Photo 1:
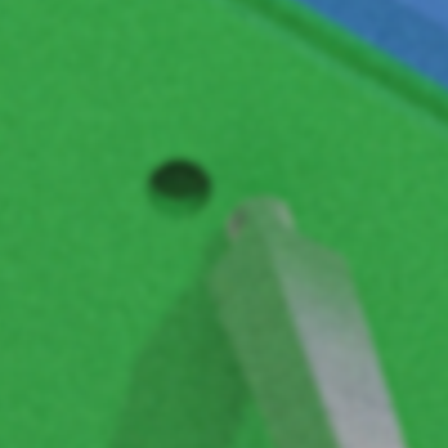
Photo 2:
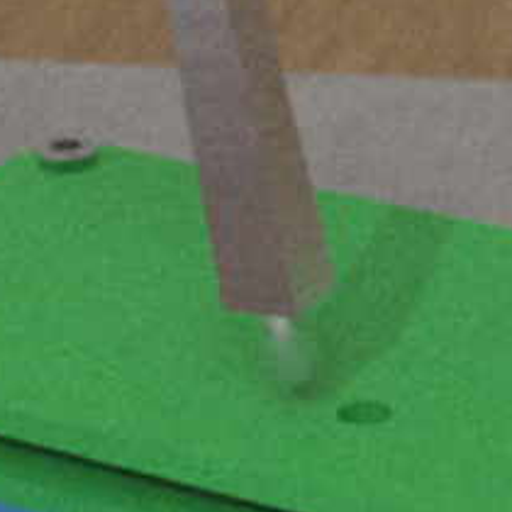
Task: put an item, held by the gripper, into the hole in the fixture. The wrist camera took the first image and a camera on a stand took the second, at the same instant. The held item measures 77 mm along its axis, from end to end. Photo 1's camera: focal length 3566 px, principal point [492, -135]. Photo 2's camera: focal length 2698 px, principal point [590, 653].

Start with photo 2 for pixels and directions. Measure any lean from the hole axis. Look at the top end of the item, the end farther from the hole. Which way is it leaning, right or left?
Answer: Left

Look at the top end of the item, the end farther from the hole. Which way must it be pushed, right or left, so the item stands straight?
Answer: Right

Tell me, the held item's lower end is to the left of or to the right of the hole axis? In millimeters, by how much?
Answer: Left, 5.0 mm

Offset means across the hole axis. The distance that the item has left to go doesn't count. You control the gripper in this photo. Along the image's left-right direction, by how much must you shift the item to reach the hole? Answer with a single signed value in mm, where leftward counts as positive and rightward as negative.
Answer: -5.0 mm

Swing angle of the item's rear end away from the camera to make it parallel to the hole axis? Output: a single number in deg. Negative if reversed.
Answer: 0
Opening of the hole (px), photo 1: [179, 188]
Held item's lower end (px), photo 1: [259, 222]
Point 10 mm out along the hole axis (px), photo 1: [179, 263]
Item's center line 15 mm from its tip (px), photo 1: [300, 337]
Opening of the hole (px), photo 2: [364, 413]
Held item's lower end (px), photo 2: [296, 372]
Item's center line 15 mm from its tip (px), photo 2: [256, 188]
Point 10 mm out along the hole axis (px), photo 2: [359, 292]
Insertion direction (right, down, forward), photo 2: [0.00, 0.85, 0.52]
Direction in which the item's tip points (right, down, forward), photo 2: [0.14, 0.84, 0.53]
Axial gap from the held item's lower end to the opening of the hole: 3.2 mm
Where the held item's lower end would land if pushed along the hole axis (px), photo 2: [298, 411]
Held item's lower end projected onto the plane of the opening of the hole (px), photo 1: [257, 199]
